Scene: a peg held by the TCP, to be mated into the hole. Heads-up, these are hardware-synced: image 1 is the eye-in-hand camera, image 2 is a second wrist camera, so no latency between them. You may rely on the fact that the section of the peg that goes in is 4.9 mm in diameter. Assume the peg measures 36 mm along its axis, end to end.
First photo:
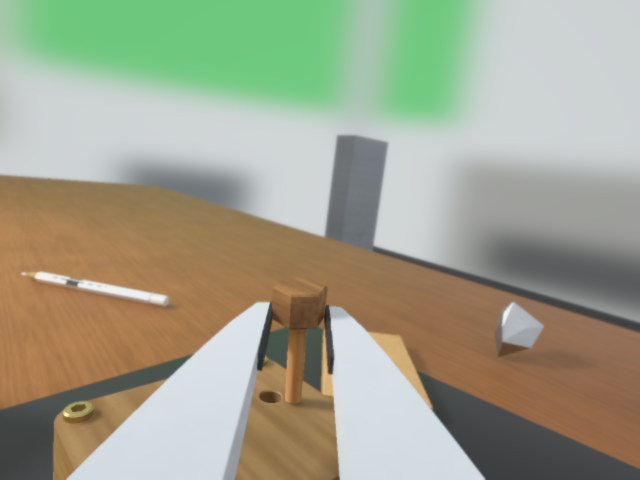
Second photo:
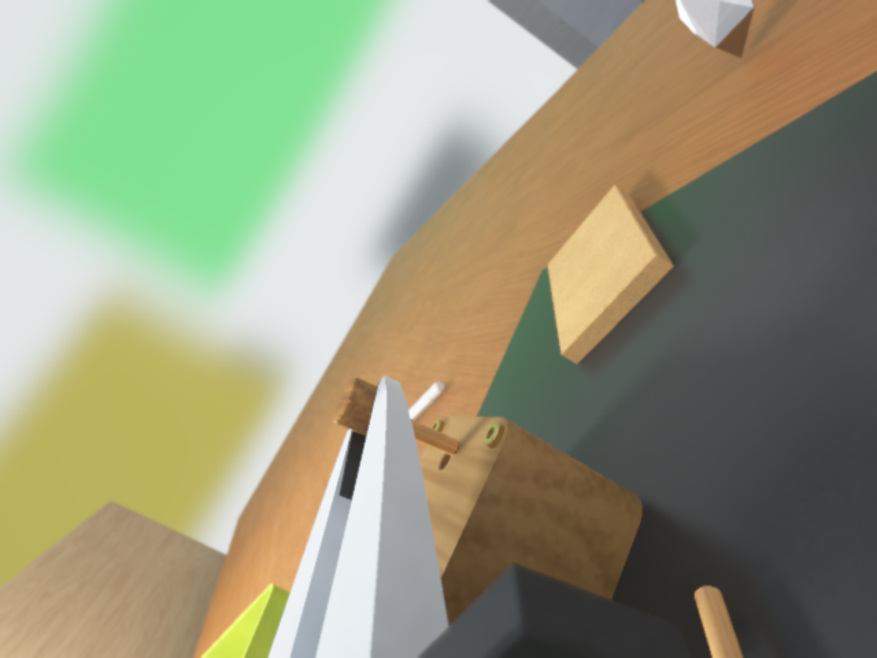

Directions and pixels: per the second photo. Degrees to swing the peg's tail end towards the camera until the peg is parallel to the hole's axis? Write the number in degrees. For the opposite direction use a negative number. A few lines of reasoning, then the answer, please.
If it were straight, the peg would be seen about 71° from end-on
It's seen about 68° from end-on
Its tail end leans 71 - 68 = 3° closer to the camera, so its tip points farther from the camera
Answer: -3

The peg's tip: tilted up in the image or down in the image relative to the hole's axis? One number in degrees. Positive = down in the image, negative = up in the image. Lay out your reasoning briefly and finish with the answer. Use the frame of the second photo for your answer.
Tip at (456, 448)
30 mm back along its center line: (364, 408)
If it were straight, that would be at (368, 399)
The difference has a component of 10.2 px down in the image
At about 3.61 px/mm, that's 10.2 / 3.61 = 2.8 mm
Its tail end leans asin(2.8 / 30) = 5° that way, so its tip points up in the image
Answer: -5

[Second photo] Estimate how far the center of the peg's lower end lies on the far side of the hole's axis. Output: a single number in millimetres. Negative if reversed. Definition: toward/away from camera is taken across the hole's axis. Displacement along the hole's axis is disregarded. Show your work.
The second photo: tip at (456, 448), hole at (445, 459)
The first photo: tip at (293, 400), hole at (270, 396)
Let g be the gap along the axis, d the offset away from the second photo's camera, and s the offset downward in the second photo
s ≈ -4.4 mm
In the second photo it looks -1.4 mm out along the axis: 0.95 g + 0.32 d = -1.4
In the first photo it looks 6.7 mm across the axis (right is positive): -0.58 d - 0.81 s = 6.7
Solving: g = 0.3 mm, d = -5.4 mm
Answer: -5.4
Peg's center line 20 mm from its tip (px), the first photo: (297, 339)
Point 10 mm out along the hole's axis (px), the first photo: (274, 365)
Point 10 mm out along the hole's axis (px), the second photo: (417, 443)
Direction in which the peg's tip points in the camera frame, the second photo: [0.87, 0.43, 0.26]
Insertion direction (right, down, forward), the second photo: [0.84, 0.51, 0.20]
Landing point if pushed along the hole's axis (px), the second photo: (457, 449)
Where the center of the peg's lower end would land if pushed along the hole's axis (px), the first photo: (293, 401)
